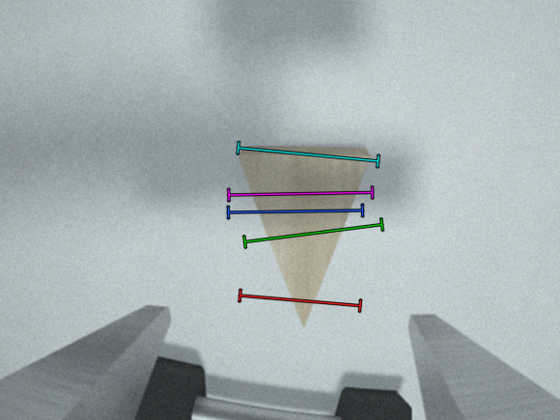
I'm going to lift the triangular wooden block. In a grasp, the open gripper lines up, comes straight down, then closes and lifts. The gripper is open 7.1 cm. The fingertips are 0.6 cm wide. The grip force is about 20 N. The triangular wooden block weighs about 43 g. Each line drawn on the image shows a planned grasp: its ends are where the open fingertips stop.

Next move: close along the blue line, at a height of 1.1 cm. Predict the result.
It's held firmly, and lifts cleanly.
